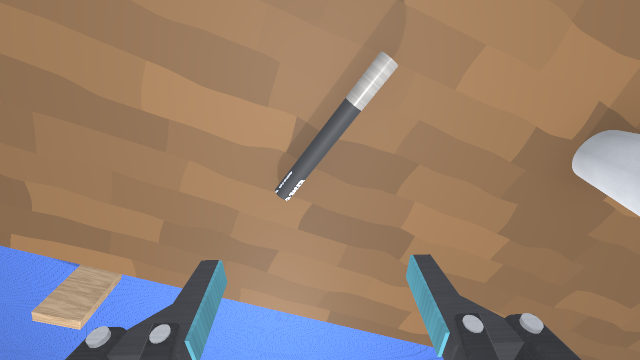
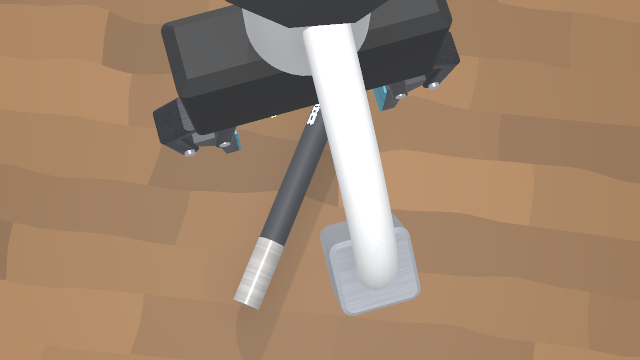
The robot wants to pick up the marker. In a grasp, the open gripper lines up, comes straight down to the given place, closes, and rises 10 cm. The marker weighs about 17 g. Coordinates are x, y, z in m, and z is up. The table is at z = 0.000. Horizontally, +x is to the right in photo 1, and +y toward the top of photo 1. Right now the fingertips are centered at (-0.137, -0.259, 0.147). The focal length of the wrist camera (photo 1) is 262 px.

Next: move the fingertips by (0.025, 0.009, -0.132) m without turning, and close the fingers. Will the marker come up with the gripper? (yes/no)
no

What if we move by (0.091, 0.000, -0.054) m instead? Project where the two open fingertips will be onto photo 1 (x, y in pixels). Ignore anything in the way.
(423, 191) and (540, 188)

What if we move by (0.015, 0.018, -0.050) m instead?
(279, 164) and (410, 161)

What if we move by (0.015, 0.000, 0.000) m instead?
(267, 270) and (448, 265)

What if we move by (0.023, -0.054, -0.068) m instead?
(302, 250) and (397, 248)
